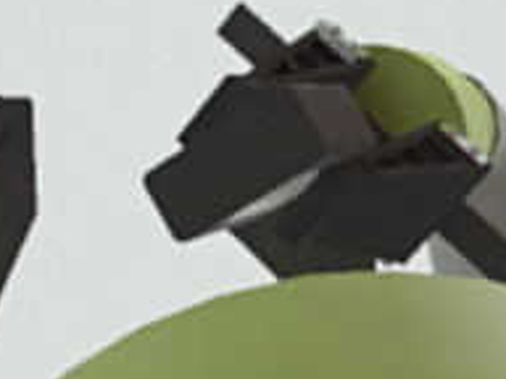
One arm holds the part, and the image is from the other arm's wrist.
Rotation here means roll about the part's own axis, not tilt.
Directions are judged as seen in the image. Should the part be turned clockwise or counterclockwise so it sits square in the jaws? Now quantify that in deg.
18 deg counterclockwise
